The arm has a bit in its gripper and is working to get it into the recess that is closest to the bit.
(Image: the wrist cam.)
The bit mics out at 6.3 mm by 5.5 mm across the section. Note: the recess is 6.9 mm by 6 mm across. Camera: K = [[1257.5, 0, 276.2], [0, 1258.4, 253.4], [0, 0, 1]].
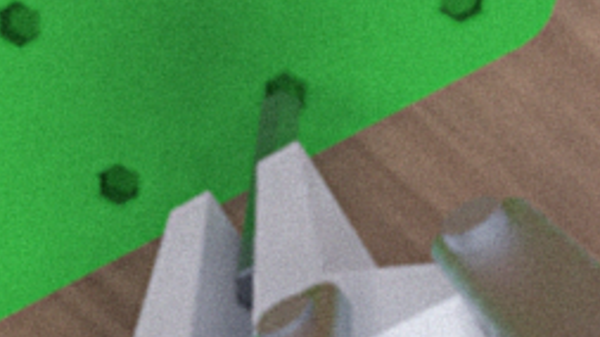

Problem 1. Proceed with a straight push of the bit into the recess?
Yes. It's lined up and straight, so slide it straight in.
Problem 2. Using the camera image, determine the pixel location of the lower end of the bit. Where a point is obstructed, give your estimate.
[281, 110]
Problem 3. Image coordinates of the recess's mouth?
[284, 96]
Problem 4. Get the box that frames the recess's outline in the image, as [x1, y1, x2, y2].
[264, 75, 304, 117]
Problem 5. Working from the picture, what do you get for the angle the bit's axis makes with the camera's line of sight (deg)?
16°
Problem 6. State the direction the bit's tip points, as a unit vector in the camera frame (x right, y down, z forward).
[0.03, -0.38, 0.93]
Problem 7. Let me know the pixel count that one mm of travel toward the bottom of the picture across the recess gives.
6.5
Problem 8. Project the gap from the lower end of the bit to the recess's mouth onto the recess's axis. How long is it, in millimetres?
Hard to tell from nearly end-on: probably 0 to 19 mm. A side view would help.
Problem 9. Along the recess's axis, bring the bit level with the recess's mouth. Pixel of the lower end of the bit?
[284, 96]
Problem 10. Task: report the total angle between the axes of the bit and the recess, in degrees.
2°
